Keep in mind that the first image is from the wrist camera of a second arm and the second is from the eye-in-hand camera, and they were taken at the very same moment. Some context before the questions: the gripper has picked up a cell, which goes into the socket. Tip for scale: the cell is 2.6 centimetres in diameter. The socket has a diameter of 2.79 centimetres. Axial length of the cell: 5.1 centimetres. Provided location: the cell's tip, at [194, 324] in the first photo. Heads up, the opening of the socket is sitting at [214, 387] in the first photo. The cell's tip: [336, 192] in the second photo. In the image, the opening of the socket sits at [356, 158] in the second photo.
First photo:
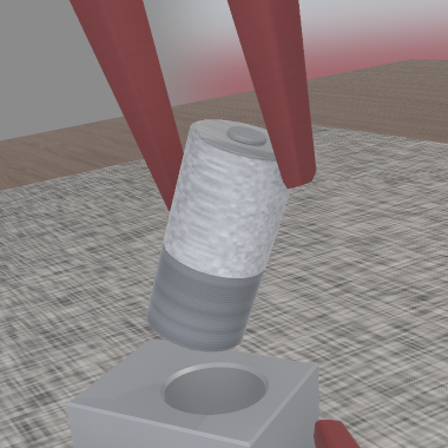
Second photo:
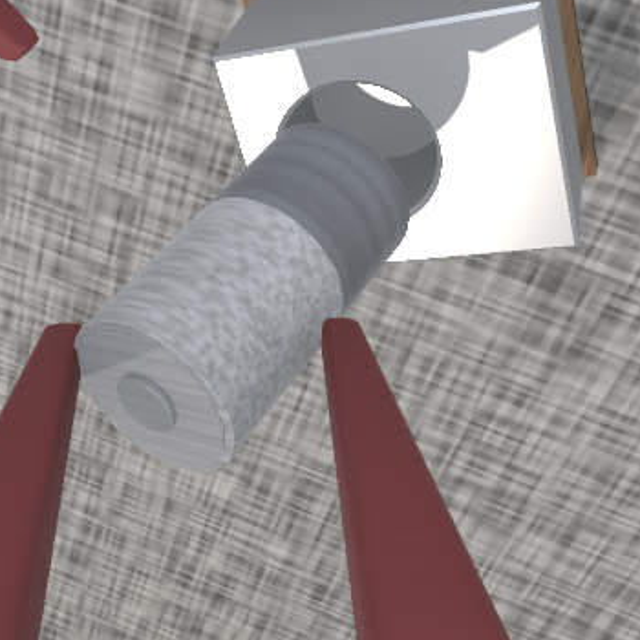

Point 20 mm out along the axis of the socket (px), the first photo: [208, 320]
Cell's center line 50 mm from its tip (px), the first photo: [246, 138]
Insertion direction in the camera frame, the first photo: [0.12, 0.90, 0.43]
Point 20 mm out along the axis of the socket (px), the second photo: [334, 216]
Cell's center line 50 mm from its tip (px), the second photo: [149, 400]
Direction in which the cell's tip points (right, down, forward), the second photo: [0.55, -0.56, 0.62]
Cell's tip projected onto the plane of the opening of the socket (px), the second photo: [359, 133]
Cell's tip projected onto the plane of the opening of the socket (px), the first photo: [201, 393]

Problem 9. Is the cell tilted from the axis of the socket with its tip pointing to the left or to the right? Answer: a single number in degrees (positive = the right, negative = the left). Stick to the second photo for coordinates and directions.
14.8

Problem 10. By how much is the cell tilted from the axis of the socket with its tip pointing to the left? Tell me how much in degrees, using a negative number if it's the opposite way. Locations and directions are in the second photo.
-14.8

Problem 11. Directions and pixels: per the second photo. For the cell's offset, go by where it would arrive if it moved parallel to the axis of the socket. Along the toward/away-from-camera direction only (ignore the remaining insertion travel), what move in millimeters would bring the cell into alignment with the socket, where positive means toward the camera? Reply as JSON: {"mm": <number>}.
{"mm": -4.8}

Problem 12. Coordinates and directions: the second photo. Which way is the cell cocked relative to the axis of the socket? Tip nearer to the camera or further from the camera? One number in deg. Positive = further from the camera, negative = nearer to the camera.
-12.7
